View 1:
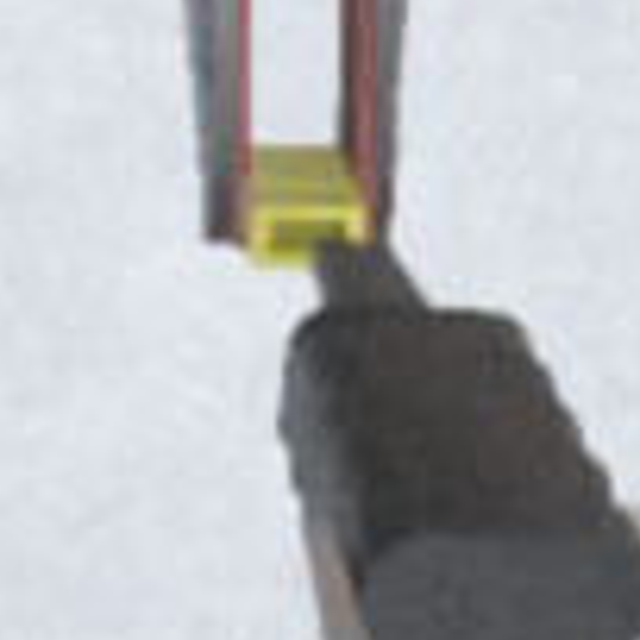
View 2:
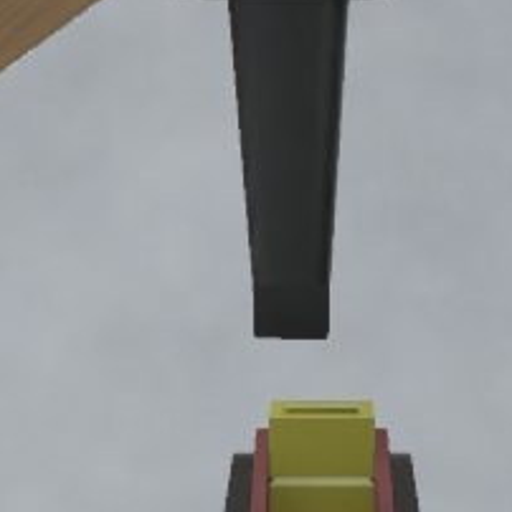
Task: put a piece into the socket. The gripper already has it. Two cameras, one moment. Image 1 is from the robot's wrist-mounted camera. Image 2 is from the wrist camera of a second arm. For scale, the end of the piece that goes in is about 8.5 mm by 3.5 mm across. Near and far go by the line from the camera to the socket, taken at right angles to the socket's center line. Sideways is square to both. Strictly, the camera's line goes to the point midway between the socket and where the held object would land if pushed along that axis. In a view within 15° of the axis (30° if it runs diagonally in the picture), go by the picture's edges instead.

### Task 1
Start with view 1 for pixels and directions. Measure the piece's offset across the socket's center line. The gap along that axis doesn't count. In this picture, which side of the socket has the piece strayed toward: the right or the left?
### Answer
It has strayed toward the right.
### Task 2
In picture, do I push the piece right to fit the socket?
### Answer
No
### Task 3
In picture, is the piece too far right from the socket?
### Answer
Yes
